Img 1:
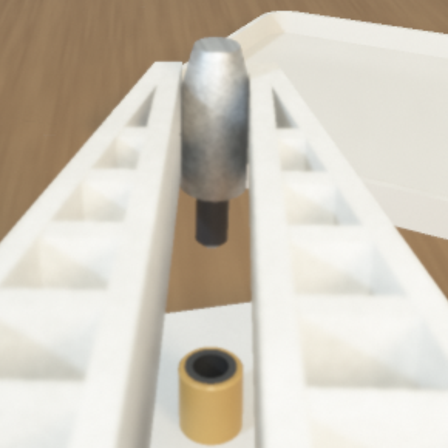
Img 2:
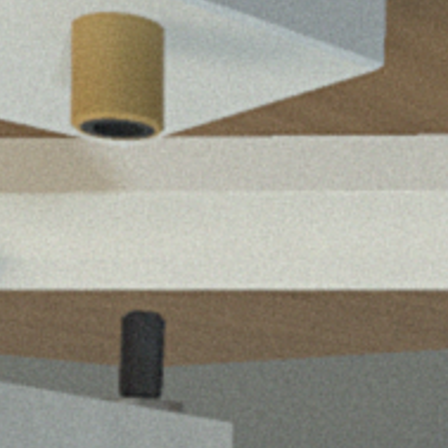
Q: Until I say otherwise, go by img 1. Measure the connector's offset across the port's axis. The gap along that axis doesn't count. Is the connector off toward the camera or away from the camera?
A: away from the camera
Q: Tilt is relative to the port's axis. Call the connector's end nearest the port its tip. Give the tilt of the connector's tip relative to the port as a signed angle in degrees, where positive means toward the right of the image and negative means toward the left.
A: -2°
